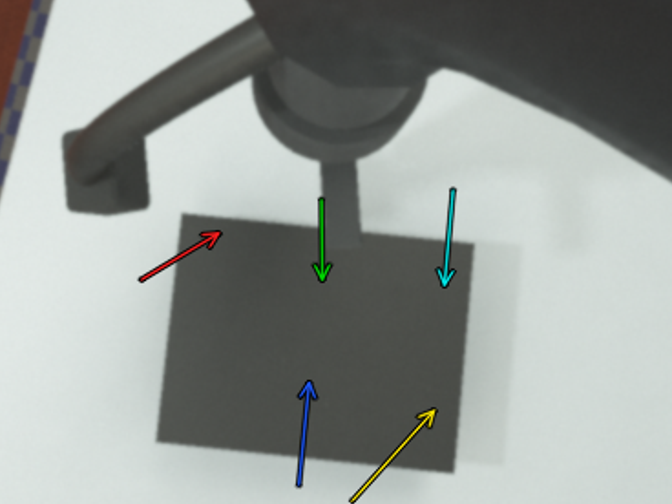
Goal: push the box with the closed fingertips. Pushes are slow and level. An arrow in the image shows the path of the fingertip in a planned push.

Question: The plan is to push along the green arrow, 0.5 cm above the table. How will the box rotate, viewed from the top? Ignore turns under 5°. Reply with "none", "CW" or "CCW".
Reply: none
